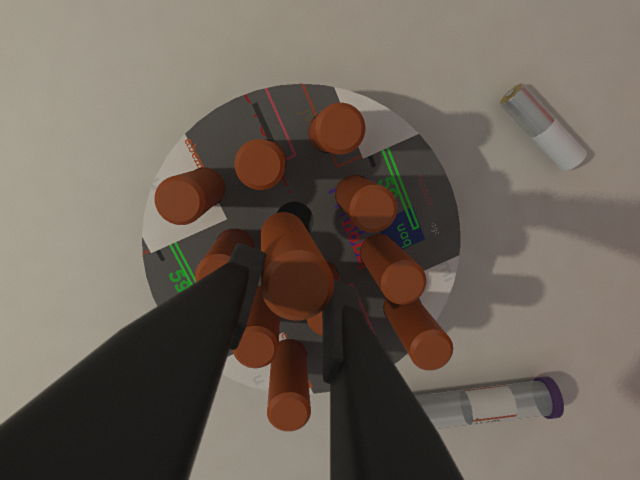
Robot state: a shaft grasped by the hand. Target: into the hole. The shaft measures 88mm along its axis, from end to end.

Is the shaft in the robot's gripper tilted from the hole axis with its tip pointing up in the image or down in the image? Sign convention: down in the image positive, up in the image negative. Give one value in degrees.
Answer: 1

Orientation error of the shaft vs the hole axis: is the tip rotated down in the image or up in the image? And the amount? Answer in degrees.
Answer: down, 1 degree

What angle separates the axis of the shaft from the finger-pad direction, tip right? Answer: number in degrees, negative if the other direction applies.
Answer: -3

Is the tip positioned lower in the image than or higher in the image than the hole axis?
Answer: higher

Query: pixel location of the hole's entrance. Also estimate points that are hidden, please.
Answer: (294, 220)

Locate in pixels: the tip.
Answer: (283, 233)

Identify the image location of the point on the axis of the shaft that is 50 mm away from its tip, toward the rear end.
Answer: (290, 257)

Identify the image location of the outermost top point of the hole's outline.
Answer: (294, 201)

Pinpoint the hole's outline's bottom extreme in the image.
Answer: (294, 239)

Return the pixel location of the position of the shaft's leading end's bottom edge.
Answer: (283, 251)

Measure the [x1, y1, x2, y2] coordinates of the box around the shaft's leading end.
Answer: [265, 215, 301, 251]

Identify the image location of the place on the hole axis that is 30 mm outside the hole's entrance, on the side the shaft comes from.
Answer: (295, 230)

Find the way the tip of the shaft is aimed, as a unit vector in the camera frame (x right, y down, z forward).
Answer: [-0.13, -0.19, 0.97]

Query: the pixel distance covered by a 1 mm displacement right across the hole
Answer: 1.8

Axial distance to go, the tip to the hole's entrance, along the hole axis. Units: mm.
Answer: Unclear when looking along the axis: about 24 to 50 mm. A look from the side would settle it.

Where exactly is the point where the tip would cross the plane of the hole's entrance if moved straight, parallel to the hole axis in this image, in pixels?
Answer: (284, 219)

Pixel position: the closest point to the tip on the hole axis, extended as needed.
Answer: (295, 235)

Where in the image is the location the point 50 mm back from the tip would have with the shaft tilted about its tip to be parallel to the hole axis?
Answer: (281, 260)
